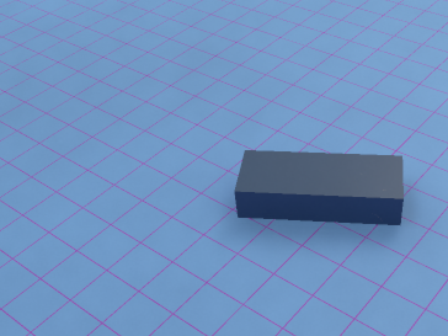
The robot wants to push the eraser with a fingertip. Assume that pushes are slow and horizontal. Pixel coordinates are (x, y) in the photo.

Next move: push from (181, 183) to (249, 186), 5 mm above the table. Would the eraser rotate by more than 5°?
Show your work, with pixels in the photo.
In the photo, it goes mostly right.
The center of mass is at (320, 186).
The push's line passes through the center of mass.
Pushing right, through the center of mass, slides it with almost no turn.
Answer: No.
